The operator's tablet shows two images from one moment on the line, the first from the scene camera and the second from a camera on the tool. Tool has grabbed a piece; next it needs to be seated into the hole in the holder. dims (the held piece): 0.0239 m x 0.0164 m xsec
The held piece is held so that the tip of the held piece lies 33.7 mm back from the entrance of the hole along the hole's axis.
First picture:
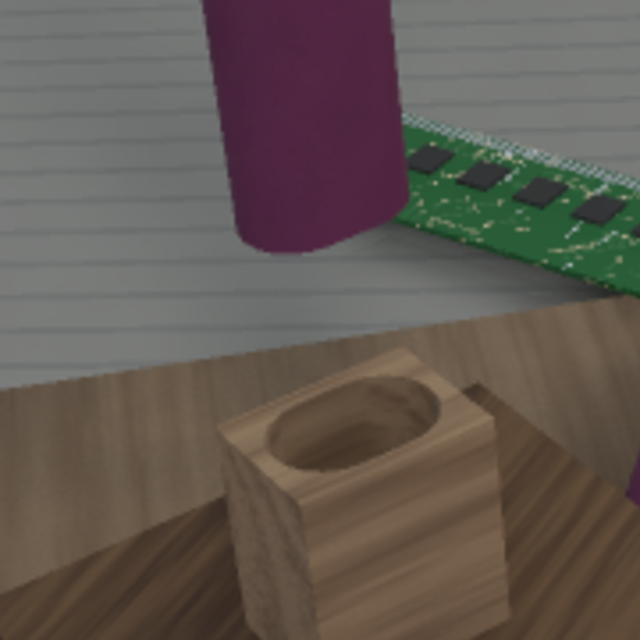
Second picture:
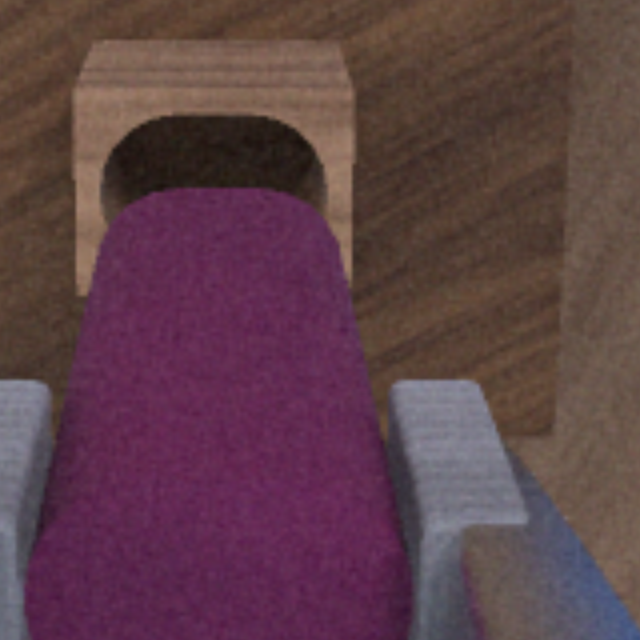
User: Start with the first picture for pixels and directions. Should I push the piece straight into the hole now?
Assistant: Yes. It's lined up and straight, so slide it straight in.
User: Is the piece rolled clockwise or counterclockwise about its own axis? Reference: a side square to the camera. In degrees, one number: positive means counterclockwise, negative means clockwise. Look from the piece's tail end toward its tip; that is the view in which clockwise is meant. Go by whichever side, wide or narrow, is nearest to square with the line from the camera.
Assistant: +28
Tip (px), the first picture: x=323, y=210
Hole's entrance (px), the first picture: x=352, y=422
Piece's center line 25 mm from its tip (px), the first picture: x=300, y=32
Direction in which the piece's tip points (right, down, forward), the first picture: [0.10, 0.72, 0.69]
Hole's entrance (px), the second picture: x=213, y=193
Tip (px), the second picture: x=219, y=271
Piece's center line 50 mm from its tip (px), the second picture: x=219, y=454
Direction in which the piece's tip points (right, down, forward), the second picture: [0.00, -0.27, 0.96]
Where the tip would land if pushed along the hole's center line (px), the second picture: x=219, y=191
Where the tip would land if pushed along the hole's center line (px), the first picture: x=350, y=425
